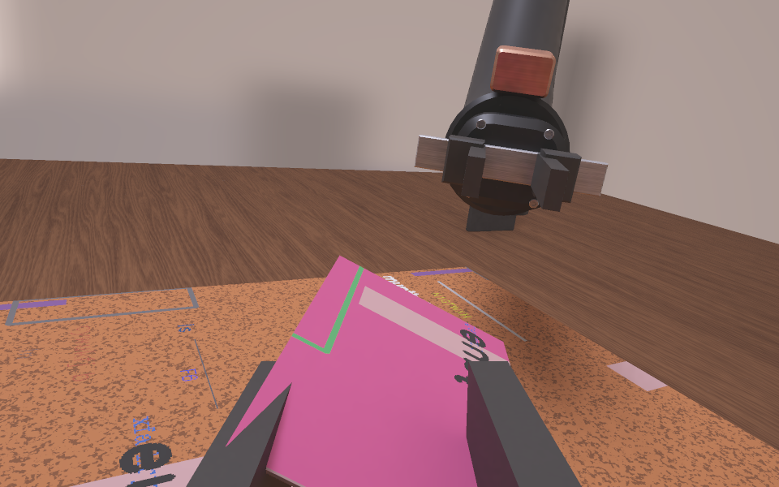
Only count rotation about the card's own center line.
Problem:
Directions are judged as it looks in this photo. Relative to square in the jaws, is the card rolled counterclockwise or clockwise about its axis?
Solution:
Clockwise
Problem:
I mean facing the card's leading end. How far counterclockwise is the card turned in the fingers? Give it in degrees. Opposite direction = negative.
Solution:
28
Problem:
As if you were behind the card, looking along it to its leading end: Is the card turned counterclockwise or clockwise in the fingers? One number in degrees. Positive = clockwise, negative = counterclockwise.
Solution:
28
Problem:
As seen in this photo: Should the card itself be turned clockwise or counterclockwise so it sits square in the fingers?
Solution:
Counterclockwise
